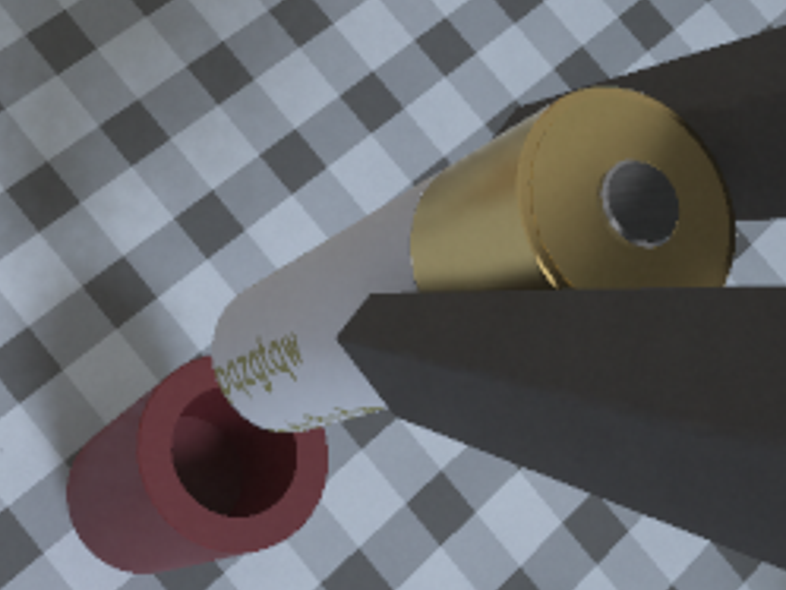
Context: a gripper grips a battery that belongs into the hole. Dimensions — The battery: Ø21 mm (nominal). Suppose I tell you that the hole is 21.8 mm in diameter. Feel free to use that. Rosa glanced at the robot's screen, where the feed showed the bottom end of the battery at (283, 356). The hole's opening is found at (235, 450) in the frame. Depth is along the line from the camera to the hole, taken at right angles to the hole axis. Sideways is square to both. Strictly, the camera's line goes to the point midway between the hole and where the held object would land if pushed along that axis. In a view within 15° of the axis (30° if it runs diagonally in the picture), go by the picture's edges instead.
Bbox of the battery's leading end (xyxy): [211, 281, 352, 432]
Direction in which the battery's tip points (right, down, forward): [-0.28, 0.21, 0.94]
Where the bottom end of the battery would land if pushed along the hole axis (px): (206, 405)

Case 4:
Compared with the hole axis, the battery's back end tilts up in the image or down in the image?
Down

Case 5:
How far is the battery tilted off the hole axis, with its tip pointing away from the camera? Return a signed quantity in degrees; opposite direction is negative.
-1

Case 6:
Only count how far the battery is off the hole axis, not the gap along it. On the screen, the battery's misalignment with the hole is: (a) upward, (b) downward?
(a) upward

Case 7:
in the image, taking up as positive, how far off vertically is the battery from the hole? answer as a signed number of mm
+8.7 mm
